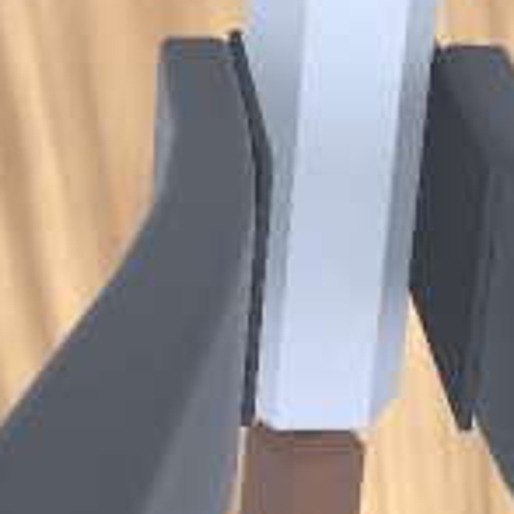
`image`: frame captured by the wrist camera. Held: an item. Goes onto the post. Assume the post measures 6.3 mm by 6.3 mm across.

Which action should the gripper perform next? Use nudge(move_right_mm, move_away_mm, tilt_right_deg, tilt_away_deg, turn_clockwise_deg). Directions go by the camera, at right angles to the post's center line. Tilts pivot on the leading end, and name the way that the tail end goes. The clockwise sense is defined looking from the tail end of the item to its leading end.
nudge(0.0, 0.0, 0, 0, 0)
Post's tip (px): (307, 422)
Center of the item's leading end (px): (309, 394)
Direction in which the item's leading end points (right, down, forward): [-0.03, 0.92, 0.39]
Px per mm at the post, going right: 14.3
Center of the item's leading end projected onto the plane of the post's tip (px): (307, 422)
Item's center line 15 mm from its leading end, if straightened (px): (326, 197)
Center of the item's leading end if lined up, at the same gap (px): (309, 394)
